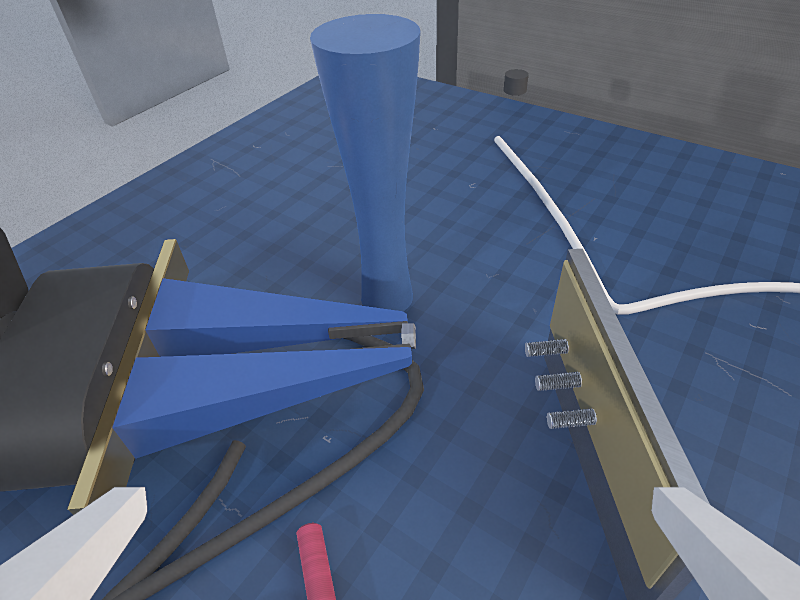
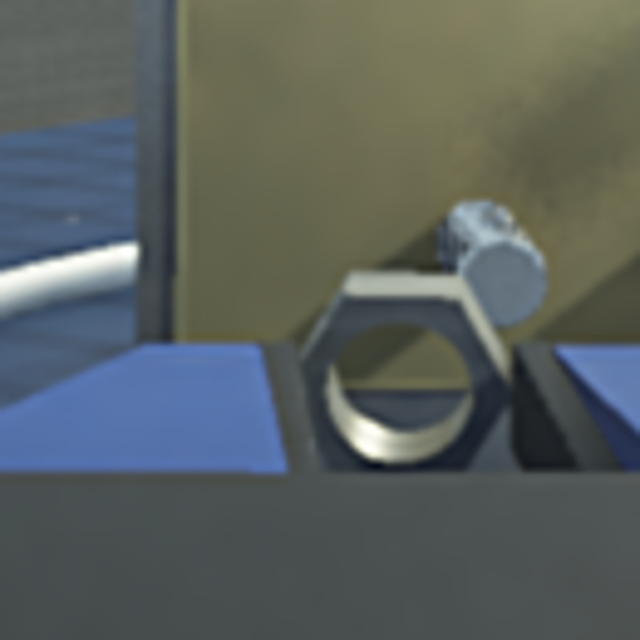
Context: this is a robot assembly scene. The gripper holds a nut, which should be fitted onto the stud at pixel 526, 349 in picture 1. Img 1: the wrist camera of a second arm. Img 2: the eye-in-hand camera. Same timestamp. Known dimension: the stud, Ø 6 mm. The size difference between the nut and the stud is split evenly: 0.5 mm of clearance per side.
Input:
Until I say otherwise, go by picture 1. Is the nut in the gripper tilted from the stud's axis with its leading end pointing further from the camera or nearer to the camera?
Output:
nearer
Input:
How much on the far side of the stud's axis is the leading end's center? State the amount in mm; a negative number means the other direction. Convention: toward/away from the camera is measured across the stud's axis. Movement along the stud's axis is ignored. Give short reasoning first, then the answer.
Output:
Leading end at (415, 336), stud at (526, 349)
Gap along the axis ≈ 44.1 mm
Pushed straight on, it lands at (521, 326)
Its miss has a component of 2.1 px further from the camera
Scale that way ≈ 0.6 px/mm
Offset = 2.1 / 0.6 = 3.5 mm
So: 3.5
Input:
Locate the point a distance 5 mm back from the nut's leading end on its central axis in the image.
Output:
(403, 336)
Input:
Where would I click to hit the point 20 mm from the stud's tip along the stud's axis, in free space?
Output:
(477, 354)
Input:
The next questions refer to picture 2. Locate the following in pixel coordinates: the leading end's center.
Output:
(404, 366)
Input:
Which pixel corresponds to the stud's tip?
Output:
(502, 283)
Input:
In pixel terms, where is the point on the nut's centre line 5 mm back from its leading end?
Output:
(399, 391)
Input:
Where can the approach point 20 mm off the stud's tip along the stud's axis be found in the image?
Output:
(537, 342)
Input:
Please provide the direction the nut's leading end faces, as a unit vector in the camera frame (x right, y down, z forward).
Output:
[0.12, -0.24, 0.96]
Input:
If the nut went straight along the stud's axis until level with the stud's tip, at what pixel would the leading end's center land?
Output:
(355, 230)
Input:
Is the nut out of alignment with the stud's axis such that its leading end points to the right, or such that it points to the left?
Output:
right
